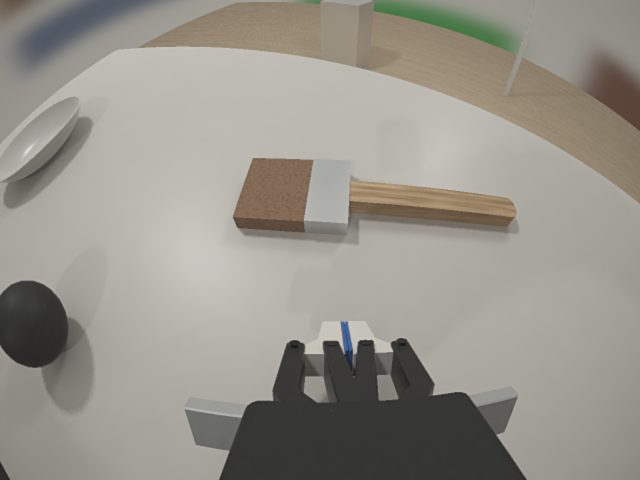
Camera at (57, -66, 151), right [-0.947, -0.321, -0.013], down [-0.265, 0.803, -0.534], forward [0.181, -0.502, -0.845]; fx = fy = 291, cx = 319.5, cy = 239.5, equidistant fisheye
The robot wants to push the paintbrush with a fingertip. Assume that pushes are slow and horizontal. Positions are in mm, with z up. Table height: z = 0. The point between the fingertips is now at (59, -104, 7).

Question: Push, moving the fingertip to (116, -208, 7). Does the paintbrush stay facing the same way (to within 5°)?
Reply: No.
